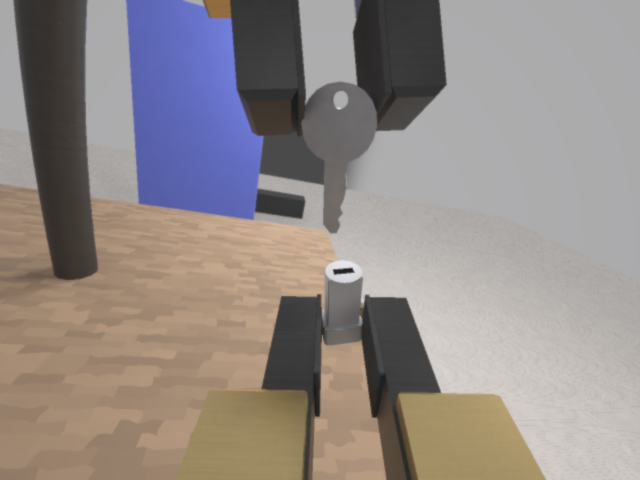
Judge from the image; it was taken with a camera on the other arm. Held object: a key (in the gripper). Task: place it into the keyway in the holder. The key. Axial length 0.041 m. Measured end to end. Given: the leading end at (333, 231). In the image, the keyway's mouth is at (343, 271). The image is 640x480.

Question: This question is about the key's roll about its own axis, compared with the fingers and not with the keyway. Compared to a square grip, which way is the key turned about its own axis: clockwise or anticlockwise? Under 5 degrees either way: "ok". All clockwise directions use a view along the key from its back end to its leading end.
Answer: clockwise
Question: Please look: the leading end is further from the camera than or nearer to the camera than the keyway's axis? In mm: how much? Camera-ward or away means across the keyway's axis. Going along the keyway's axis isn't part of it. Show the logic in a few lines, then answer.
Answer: Leading end at (333, 231), keyway at (343, 271)
Gap along the axis ≈ 16.5 mm
Pushed straight in, it lands at (332, 273)
Its miss has a component of 2.7 px nearer to the camera
Scale that way ≈ 1.74 px/mm
Offset = 2.7 / 1.74 = 1.6 mm
So: 1.6 mm nearer
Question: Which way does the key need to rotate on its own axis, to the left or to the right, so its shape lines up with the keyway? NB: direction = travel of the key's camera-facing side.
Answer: right
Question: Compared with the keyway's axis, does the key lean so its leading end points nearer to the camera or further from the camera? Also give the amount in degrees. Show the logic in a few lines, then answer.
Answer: Leading end at (333, 231)
30 mm back along its center line: (338, 129)
If it were straight, that would be at (335, 130)
The difference has a component of 0.8 px further from the camera
At about 0.6 px/mm, that's 0.8 / 0.6 = 1.3 mm
Its back end leans asin(1.3 / 30) = 2° that way, so its leading end points nearer to the camera
So: 2 degrees nearer
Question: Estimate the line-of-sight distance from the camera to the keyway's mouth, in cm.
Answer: 9.6 cm
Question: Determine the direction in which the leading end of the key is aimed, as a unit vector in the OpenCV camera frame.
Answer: [-0.02, 0.89, 0.46]
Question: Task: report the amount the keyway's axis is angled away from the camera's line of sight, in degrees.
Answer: 53
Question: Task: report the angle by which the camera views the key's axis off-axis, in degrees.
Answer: 64
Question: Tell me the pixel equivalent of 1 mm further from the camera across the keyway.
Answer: 1.7
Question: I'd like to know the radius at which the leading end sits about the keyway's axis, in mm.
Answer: 4.0
